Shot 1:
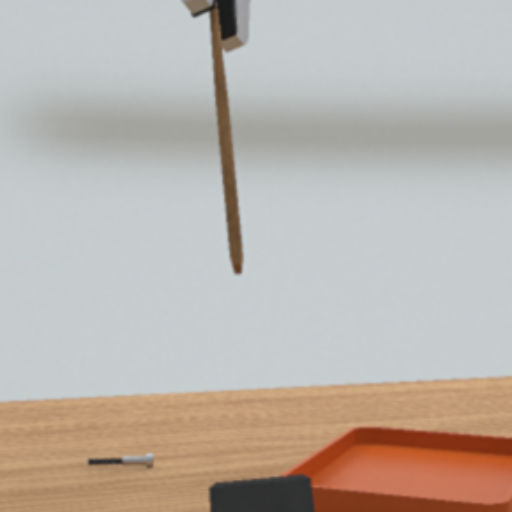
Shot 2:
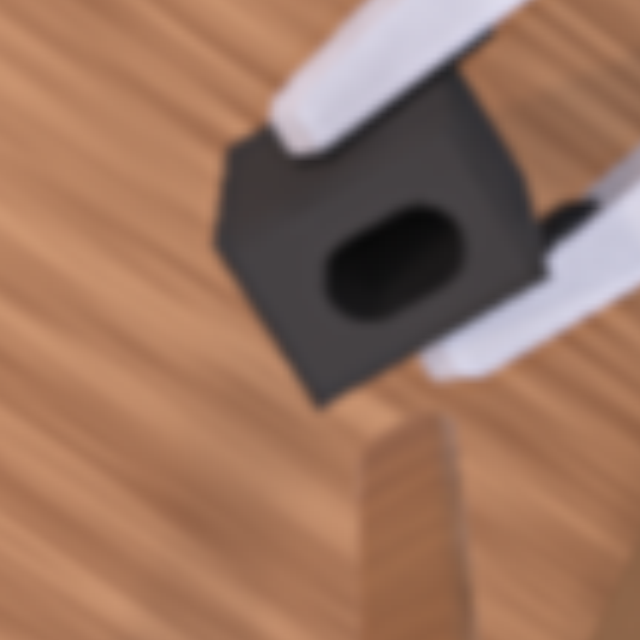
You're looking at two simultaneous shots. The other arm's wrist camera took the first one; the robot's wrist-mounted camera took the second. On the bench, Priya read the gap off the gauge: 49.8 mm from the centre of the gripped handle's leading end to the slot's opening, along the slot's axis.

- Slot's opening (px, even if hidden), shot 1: (259, 491)
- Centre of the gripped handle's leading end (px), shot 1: (237, 269)
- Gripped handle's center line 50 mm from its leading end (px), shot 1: (219, 79)
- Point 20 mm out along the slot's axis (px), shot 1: (250, 397)
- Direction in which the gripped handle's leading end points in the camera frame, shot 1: [0.10, 0.94, -0.34]
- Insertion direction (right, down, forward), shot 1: [0.10, 0.94, -0.33]
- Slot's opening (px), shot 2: (394, 263)
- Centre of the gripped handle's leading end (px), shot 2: (405, 430)
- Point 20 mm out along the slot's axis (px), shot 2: (398, 322)
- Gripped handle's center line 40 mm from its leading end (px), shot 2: (416, 619)
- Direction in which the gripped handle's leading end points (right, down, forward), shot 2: [-0.06, -0.25, 0.97]
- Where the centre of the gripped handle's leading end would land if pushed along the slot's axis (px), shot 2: (393, 266)
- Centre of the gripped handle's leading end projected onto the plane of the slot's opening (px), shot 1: (258, 492)
